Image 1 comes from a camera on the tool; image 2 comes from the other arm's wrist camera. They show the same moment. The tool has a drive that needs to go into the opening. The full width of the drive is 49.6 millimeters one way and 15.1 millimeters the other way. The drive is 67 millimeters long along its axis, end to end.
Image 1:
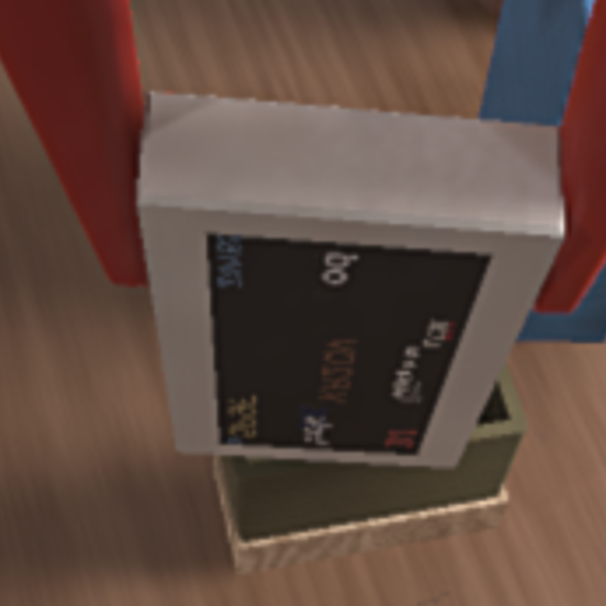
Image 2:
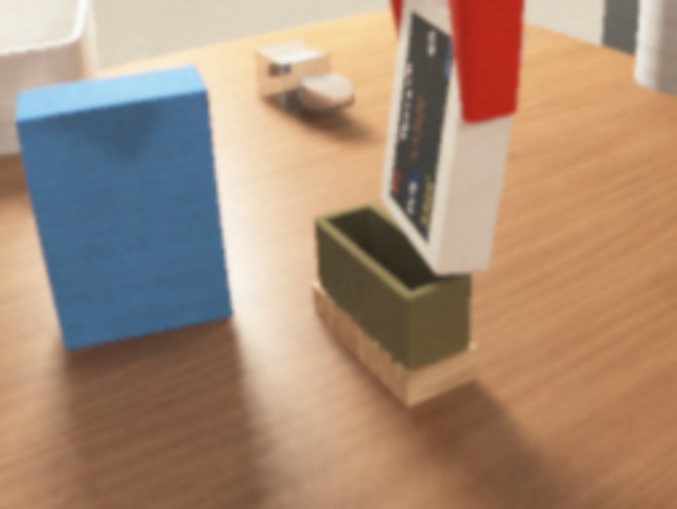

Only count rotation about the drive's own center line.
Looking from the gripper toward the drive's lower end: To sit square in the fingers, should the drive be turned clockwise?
yes
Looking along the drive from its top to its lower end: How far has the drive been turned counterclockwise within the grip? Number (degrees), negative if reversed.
1.8
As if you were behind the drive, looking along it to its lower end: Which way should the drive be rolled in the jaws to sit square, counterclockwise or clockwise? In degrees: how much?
clockwise, 1.8 deg
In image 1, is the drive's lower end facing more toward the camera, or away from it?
away
